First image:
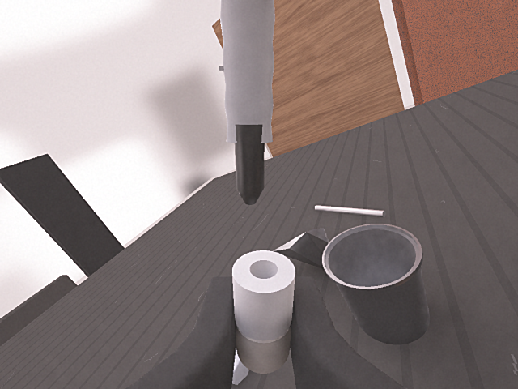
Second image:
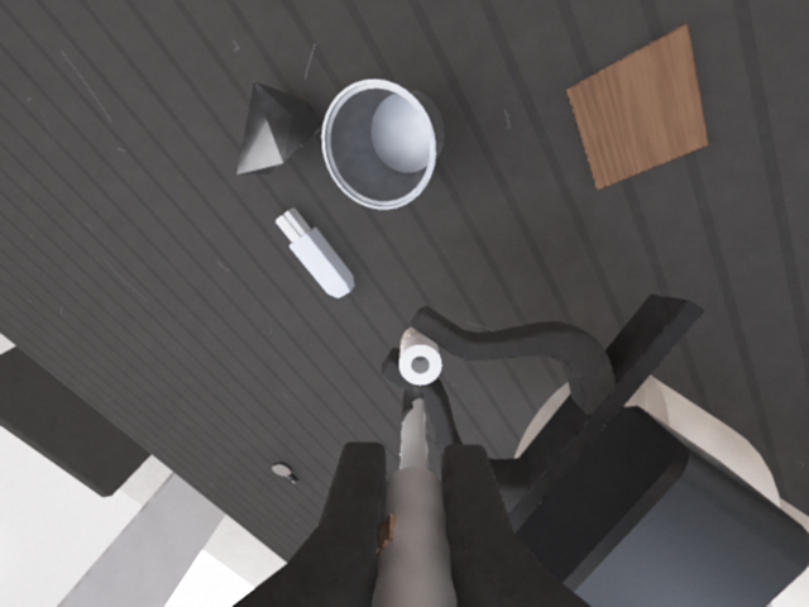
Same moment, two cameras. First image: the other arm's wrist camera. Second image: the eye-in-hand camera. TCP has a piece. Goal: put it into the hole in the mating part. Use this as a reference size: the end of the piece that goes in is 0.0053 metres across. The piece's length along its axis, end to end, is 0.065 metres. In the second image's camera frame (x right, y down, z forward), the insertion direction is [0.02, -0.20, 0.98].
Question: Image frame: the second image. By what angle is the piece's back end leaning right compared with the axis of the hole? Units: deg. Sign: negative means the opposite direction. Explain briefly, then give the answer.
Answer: Tip at (412, 390)
50 mm back along its center line: (414, 554)
If it were straight, that would be at (414, 554)
The difference has a component of 0.0 px left
At about 7.35 px/mm, that's 0.0 / 7.35 = 0.0 mm
Its back end leans asin(0.0 / 50) = 0° that way
Final answer: 0
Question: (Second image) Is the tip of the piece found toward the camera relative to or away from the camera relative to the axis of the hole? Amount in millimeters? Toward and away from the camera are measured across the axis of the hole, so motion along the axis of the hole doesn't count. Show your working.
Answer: The second image: tip at (412, 390), hole at (420, 365)
The first image: tip at (250, 202), hole at (263, 268)
Let g be the gap along the axis, d the offset away from the second image's camera, and s the offset to the right in the second image
s ≈ -2.5 mm
In the second image it looks 6.9 mm out along the axis: 0.37 g + 0.93 d + 0.03 s = 6.9
In the first image it looks 12.3 mm out along the axis: 0.77 g - 0.38 d - 0.51 s = 12.3
Solving: g = 15.1 mm, d = 1.5 mm
Final answer: away, 1.5 mm
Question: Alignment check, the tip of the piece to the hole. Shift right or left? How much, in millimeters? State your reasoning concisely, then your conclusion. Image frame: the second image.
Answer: Tip at (412, 390), hole at (420, 365)
Gap along the axis ≈ 15.0 mm
Pushed straight in, it lands at (412, 369)
Its miss has a component of 7.8 px left
Scale that way ≈ 3.14 px/mm
Offset = 7.8 / 3.14 = 2.5 mm
Final answer: right, 2.5 mm
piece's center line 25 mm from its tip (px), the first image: (248, 55)
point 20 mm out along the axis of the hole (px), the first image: (264, 179)
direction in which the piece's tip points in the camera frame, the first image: [0.00, 0.93, 0.36]
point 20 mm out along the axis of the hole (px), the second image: (422, 393)
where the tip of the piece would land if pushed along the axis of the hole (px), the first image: (251, 265)
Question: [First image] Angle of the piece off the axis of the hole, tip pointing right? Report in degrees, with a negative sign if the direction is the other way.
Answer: 0
